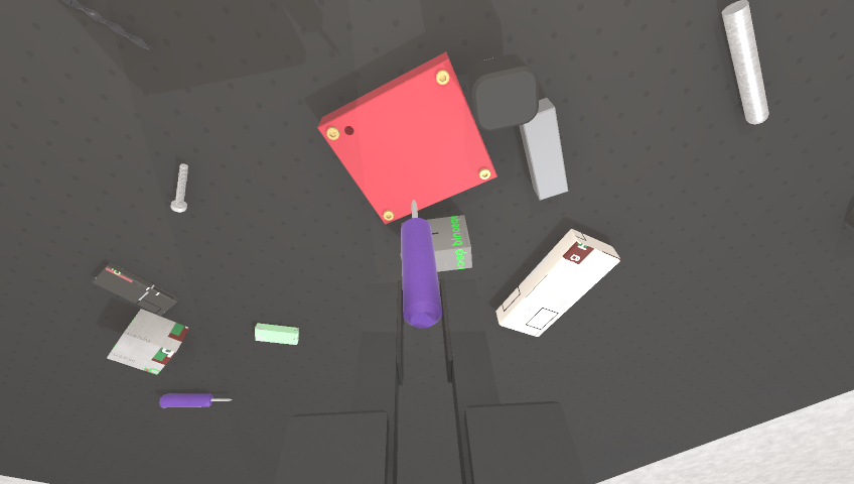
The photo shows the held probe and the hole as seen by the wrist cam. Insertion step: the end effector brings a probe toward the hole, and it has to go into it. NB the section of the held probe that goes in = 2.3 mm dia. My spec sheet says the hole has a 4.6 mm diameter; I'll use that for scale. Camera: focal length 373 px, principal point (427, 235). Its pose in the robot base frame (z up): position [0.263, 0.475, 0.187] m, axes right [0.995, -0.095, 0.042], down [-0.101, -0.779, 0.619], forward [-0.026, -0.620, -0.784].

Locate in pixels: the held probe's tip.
(413, 199)
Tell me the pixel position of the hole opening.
(349, 130)
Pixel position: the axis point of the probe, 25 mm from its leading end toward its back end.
(416, 238)
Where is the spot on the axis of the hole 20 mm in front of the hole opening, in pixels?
(343, 148)
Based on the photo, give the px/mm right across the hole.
2.1
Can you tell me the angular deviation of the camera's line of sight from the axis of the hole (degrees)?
24.2
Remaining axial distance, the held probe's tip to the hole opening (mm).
44.4 mm
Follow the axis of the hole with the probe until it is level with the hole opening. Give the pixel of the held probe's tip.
(412, 151)
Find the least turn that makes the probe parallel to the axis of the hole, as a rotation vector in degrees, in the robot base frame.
[-1, -2, 0]
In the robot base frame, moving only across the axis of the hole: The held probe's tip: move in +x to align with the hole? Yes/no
no
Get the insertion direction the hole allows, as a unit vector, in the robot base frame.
[0.00, 0.00, -1.00]
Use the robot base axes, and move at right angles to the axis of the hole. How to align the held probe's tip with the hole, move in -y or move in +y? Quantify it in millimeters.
14.3 mm +y
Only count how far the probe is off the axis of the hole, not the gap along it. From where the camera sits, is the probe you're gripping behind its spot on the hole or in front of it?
Behind
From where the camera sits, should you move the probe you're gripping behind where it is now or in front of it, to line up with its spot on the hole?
In front
